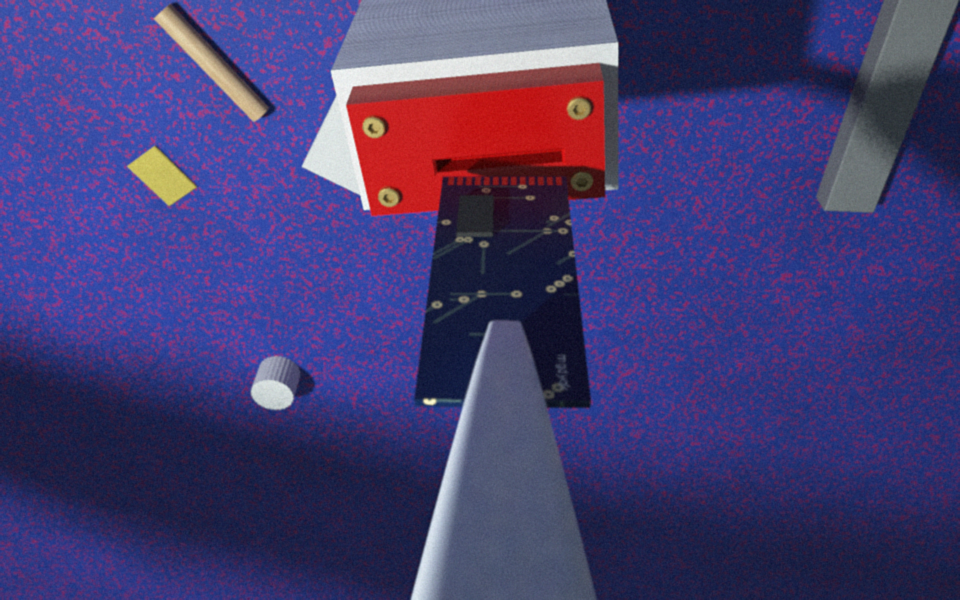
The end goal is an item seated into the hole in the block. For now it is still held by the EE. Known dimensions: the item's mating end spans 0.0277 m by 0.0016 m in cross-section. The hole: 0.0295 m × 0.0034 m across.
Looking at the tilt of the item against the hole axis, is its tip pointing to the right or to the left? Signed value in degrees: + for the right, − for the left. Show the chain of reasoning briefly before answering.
Tip at (504, 179)
30 mm back along its center line: (503, 256)
If it were straight, that would be at (503, 256)
The difference has a component of 0.0 px to the left
At about 5.1 px/mm, that's 0.0 / 5.1 = 0.0 mm
Its tail end leans asin(0.0 / 30) = 0° that way
=> 0
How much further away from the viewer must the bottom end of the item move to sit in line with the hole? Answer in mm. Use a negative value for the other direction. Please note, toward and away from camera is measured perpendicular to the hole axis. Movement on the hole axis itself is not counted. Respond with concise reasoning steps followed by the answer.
Tip at (504, 179), hole at (498, 162)
Gap along the axis ≈ 7.1 mm
Pushed straight in, it lands at (504, 163)
Its miss has a component of 1.5 px away from the viewer
Scale that way ≈ 3.82 px/mm
Offset = 1.5 / 3.82 = 0.4 mm
=> -0.4
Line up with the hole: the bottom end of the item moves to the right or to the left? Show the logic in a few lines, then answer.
Tip at (504, 179), hole at (498, 162)
Gap along the axis ≈ 7.1 mm
Pushed straight in, it lands at (504, 163)
Its miss has a component of 5.7 px to the right
Scale that way ≈ 4.31 px/mm
Offset = 5.7 / 4.31 = 1.3 mm
=> Left
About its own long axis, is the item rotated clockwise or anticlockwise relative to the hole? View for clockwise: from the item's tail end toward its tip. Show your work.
Across its tip, its midline runs from (442, 179) to (565, 179)
Matched to the hole, that would run from (443, 184) to (565, 174)
So it's rolled about 5° clockwise
=> Clockwise
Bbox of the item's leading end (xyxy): [442, 176, 566, 182]
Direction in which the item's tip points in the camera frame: [0.03, -0.63, 0.78]
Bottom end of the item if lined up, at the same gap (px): (498, 177)
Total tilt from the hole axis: 0°
